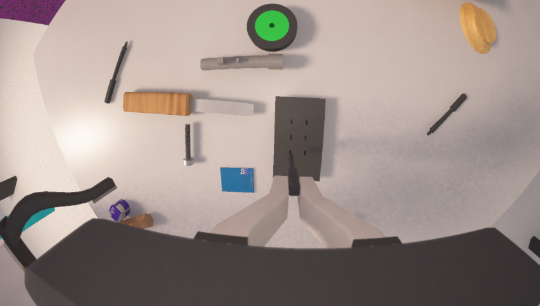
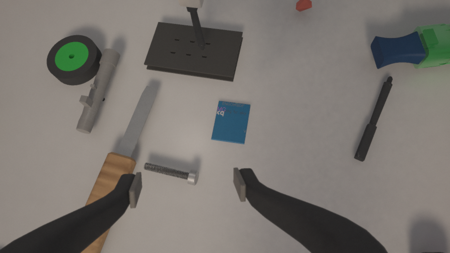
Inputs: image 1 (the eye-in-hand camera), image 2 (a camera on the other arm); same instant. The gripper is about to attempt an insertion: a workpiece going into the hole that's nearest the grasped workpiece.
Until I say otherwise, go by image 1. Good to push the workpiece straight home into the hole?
Yes. It's lined up and straight, so push it straight in.
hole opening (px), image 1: (290, 152)
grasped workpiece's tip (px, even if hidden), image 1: (290, 154)
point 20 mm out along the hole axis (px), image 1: (290, 157)
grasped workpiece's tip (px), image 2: (202, 49)
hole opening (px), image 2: (204, 56)
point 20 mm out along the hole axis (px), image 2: (200, 42)
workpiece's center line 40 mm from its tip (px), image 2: (194, 17)
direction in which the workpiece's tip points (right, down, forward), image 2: [0.08, 0.37, 0.93]
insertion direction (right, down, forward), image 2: [0.08, 0.37, 0.93]
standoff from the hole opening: 10 mm
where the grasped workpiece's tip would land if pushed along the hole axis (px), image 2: (204, 56)
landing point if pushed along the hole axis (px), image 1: (290, 152)
